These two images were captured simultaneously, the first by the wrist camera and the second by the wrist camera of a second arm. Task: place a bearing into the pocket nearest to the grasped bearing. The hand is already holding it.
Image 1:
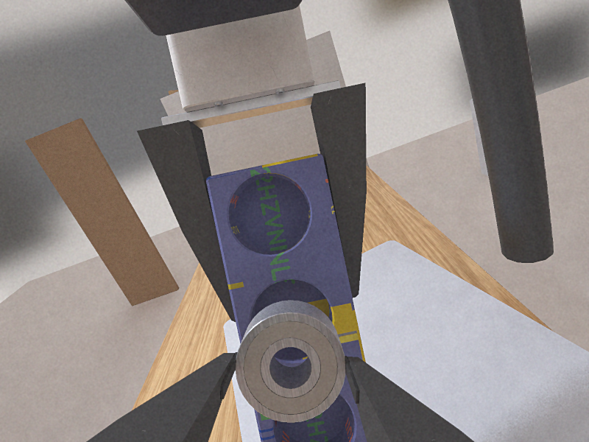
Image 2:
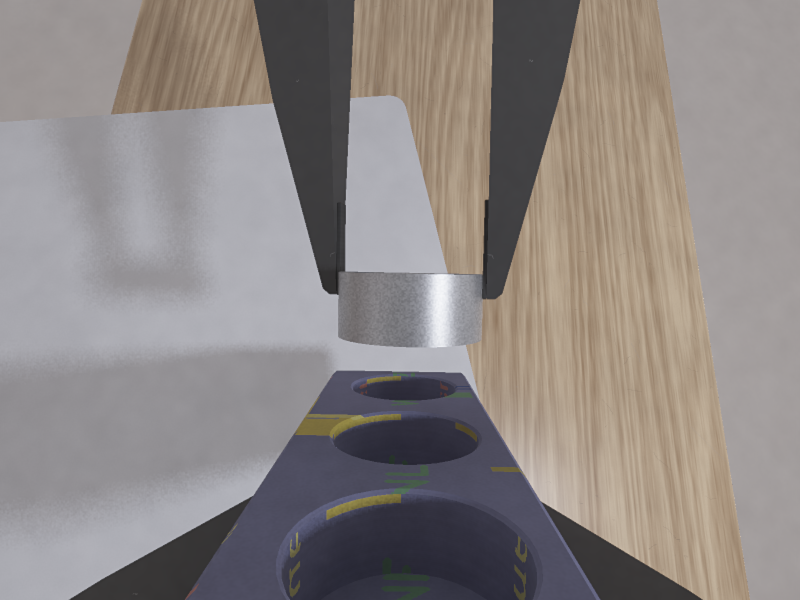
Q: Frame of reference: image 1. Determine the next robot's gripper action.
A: Move the bearing 0.36 cm closer to the camera. Then guide it straight in.

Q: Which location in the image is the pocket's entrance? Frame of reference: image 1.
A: [291, 320]

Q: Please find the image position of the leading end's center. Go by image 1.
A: [291, 348]

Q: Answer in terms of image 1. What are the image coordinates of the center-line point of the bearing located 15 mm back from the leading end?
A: [290, 362]

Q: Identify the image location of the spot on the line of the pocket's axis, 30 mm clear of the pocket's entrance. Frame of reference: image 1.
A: [291, 340]

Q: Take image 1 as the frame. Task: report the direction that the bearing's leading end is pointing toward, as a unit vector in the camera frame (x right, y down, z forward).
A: [0.00, -0.01, 1.00]

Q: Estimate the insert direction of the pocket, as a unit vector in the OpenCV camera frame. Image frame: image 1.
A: [0.00, -0.01, 1.00]

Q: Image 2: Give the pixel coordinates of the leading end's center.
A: [409, 336]

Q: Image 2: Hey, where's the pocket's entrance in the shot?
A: [405, 433]

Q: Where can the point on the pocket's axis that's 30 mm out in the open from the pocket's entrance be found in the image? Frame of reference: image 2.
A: [407, 337]

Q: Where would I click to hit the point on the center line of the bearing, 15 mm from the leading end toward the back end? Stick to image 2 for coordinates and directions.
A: [410, 288]

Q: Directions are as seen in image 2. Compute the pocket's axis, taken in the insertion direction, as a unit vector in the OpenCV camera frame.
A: [-0.02, 1.00, 0.06]

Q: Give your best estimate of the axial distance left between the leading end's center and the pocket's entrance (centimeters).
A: 3.01 cm

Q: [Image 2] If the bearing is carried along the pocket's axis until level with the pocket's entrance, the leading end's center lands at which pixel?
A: [407, 429]

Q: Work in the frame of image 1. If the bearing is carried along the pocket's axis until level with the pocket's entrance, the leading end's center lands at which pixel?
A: [291, 327]

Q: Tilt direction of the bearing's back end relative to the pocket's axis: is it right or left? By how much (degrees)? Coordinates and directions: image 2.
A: 0°

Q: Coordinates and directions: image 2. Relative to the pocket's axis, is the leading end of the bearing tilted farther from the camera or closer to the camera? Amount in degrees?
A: 0°
